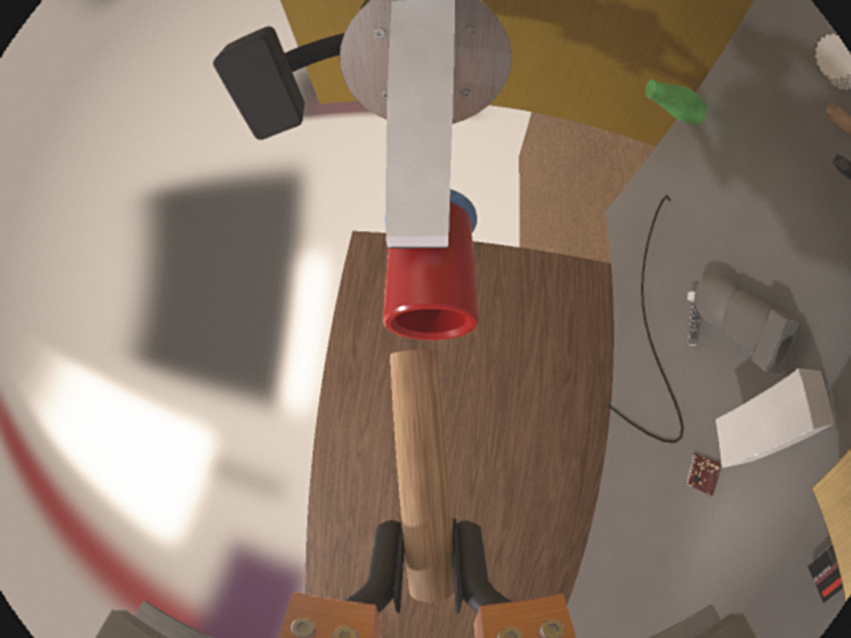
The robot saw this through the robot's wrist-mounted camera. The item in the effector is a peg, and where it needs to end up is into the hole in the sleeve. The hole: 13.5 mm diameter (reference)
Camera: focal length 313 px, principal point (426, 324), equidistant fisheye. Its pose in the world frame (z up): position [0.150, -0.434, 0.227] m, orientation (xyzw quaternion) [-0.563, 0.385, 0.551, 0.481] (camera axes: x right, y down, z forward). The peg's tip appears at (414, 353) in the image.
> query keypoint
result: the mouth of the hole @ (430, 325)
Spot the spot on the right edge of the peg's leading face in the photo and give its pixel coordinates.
(439, 352)

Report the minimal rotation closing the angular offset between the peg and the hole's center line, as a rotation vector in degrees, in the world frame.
[-3, 3, 9]

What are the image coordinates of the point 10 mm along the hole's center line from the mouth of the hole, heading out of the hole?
(430, 377)

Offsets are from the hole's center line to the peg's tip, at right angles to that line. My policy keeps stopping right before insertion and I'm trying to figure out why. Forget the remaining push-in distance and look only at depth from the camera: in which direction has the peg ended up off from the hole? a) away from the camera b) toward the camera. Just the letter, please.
a

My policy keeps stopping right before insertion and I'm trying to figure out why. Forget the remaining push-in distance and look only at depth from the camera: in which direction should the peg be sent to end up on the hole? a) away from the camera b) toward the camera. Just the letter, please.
b

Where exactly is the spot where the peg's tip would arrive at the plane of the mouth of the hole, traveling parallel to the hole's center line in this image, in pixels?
(414, 349)

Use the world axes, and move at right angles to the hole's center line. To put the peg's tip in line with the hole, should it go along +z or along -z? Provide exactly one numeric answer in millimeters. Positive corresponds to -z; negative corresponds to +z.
4

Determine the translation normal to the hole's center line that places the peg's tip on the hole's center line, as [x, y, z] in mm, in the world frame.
[9.4, -12.1, -3.9]

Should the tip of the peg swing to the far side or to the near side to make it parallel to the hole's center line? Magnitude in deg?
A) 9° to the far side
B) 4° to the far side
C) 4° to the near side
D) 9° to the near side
A

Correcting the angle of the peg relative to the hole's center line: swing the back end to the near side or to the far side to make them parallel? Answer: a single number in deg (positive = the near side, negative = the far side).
9

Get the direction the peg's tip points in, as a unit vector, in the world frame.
[0.87, 0.45, 0.20]

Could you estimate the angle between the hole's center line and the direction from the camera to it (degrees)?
69°

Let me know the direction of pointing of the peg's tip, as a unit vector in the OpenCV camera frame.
[-0.07, -0.97, 0.23]

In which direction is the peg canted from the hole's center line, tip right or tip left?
Left

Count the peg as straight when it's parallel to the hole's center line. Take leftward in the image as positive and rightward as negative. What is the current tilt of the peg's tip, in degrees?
4°
